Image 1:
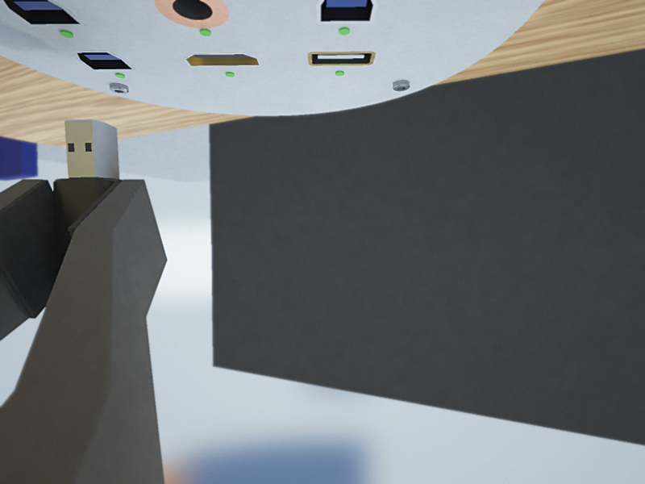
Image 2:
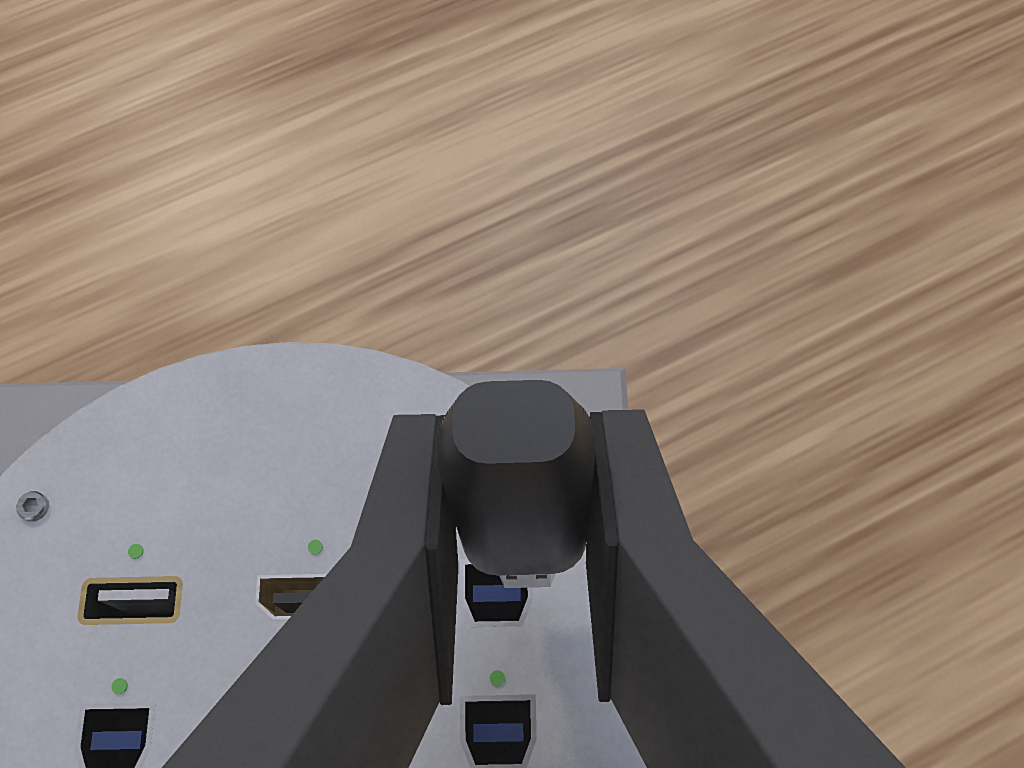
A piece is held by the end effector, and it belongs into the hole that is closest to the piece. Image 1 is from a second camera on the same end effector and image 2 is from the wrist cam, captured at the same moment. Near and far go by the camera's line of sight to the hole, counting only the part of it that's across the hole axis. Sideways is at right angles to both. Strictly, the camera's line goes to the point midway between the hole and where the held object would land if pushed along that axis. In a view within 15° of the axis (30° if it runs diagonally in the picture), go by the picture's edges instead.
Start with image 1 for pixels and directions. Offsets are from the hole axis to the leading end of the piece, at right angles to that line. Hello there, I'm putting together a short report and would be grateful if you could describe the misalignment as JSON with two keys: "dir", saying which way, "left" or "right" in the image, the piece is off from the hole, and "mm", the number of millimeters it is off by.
{"dir": "left", "mm": 2.8}
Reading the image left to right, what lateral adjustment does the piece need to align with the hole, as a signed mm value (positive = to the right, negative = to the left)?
+2.8 mm
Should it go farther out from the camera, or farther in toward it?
Farther in toward the camera, 3.7 mm.
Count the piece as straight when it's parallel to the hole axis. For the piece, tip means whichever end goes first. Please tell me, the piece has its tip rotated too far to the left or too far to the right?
Too far to the left.
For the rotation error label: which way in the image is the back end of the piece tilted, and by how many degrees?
Right, 2°
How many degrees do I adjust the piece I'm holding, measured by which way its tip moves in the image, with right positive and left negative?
2°
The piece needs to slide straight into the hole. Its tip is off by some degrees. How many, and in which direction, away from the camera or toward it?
2 degrees, toward the camera.
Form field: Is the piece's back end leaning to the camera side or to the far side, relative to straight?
The back end leans 2° to the far side.
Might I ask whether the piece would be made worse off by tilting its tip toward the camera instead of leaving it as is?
Yes
